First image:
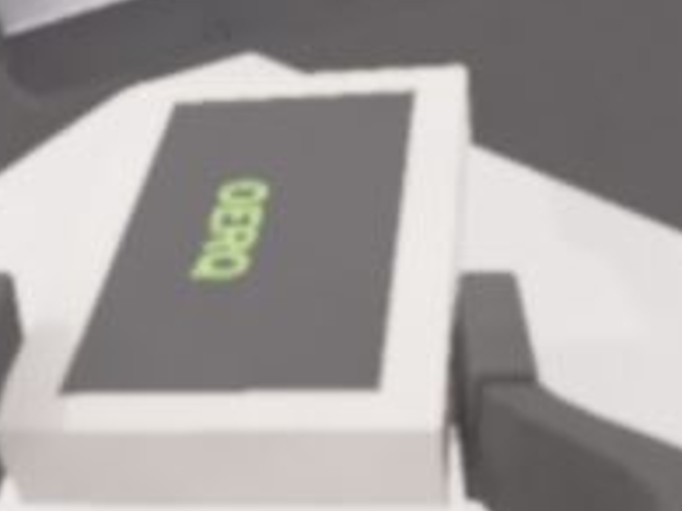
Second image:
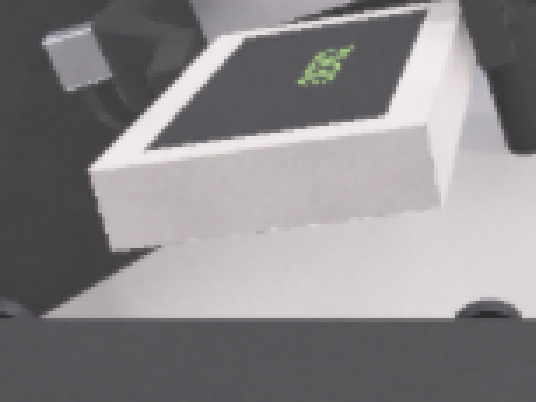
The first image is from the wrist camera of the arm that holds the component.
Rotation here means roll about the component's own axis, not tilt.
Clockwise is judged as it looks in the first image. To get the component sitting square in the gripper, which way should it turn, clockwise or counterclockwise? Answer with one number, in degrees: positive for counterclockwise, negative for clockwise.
-7.0

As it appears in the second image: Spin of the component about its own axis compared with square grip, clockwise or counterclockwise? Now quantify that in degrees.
clockwise, 7.0 degrees

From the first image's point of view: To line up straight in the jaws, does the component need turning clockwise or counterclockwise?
clockwise

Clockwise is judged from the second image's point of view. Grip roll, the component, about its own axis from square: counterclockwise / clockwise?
clockwise
